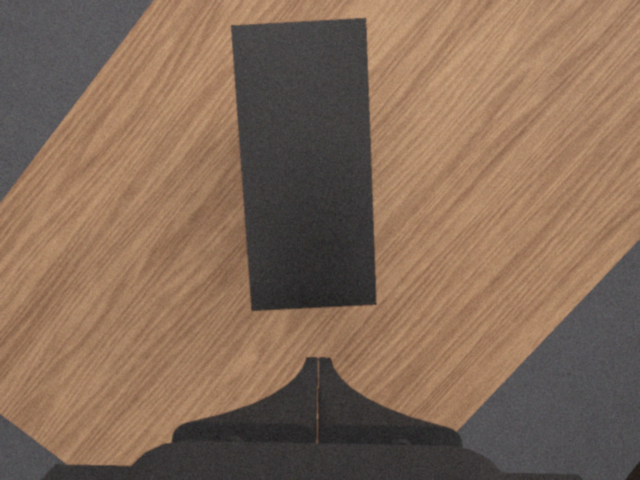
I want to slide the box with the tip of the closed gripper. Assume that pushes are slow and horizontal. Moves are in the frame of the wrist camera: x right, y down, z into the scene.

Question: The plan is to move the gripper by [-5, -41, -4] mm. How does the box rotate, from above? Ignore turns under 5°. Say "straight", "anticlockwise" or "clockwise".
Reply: straight

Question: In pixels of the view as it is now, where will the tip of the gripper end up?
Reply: [305, 265]

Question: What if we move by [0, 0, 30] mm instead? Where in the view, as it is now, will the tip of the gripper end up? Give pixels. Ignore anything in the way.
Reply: [318, 339]

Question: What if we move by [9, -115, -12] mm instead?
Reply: [340, 74]

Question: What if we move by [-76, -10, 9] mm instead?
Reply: [148, 330]

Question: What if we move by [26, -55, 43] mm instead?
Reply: [364, 234]

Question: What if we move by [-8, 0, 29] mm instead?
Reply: [302, 339]

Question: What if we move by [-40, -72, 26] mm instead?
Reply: [239, 197]

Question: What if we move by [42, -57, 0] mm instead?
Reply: [418, 226]

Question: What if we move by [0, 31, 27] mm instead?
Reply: [318, 402]
